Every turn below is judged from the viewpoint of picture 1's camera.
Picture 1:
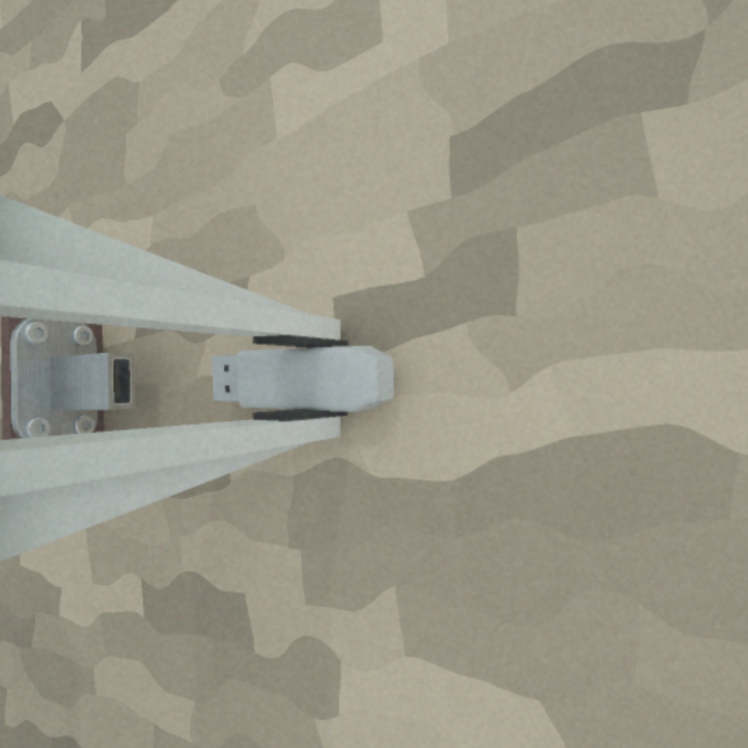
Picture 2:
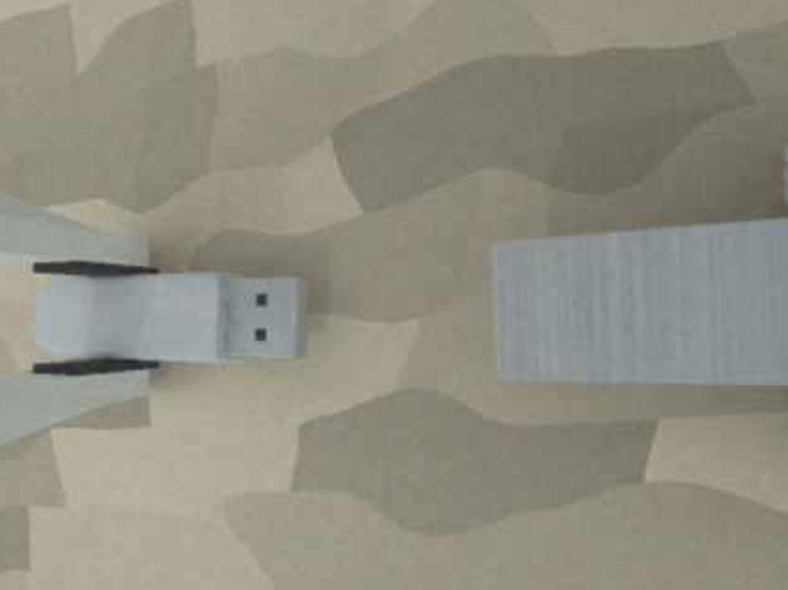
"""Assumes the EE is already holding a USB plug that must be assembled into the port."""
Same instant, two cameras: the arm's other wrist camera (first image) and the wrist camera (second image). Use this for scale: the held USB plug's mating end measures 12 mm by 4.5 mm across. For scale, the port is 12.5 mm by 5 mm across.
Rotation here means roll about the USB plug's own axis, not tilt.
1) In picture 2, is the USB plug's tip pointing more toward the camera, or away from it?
toward

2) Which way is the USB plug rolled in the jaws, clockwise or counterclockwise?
counterclockwise

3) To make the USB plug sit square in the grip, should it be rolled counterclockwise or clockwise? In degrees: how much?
3° clockwise

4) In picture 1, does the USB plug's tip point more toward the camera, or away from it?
away
